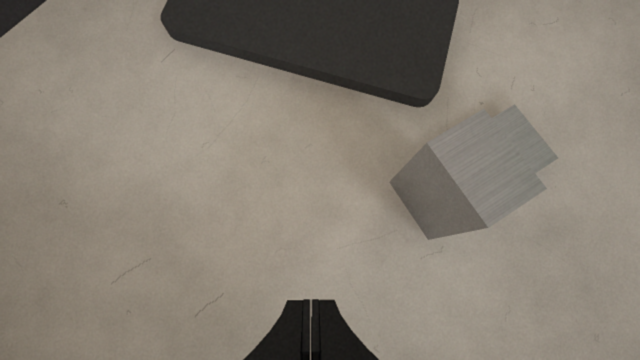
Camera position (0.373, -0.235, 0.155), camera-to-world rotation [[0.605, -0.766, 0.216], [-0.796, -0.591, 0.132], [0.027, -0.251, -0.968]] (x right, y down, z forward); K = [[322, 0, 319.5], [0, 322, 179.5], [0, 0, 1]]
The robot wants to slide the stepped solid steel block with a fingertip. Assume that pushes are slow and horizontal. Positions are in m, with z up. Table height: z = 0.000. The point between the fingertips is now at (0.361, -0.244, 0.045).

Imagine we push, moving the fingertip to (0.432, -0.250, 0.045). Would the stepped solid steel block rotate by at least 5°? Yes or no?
Yes
